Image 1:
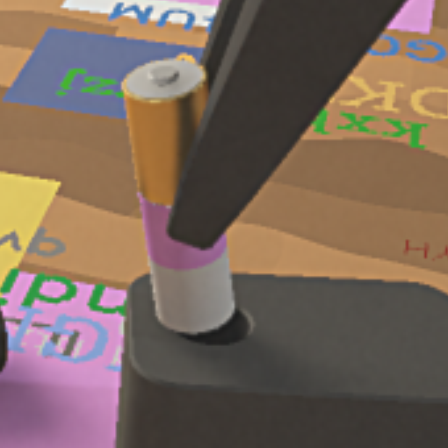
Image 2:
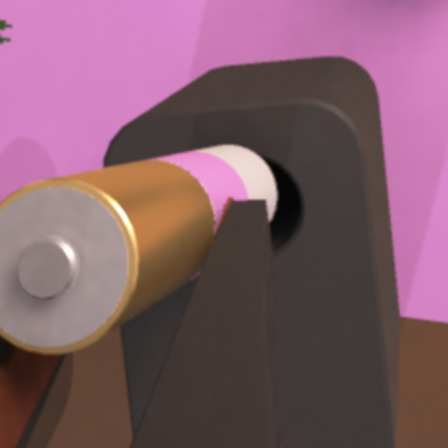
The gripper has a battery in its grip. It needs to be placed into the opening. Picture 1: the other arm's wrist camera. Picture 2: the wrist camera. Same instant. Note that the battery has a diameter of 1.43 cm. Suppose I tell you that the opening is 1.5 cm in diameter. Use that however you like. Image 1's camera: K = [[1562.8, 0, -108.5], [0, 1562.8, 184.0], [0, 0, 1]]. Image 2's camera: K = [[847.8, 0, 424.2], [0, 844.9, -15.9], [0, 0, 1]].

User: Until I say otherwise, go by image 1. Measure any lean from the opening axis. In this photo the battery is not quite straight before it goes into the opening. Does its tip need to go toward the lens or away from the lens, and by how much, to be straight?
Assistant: Toward the lens, 4°
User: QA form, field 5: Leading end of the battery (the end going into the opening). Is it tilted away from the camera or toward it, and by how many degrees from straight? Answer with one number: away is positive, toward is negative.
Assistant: 4°
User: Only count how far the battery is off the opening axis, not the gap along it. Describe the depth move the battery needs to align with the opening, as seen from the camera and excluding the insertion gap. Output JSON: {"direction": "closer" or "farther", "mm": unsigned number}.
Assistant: {"direction": "farther", "mm": 2}
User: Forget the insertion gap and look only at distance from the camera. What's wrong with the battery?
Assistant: Too close to the camera.
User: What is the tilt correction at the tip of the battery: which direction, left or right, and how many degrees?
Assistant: Left, 11°
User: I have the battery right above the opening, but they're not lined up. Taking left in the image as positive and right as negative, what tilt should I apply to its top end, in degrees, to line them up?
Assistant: -11°
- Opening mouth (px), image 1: [210, 320]
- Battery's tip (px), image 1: [195, 310]
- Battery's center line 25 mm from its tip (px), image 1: [180, 199]
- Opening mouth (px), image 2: [249, 208]
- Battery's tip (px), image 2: [227, 196]
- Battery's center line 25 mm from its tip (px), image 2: [162, 222]
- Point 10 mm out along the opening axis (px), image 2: [234, 232]
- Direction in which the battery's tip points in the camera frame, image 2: [0.06, 0.13, 0.99]
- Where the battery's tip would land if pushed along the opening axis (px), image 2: [232, 188]
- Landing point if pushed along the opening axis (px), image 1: [193, 325]
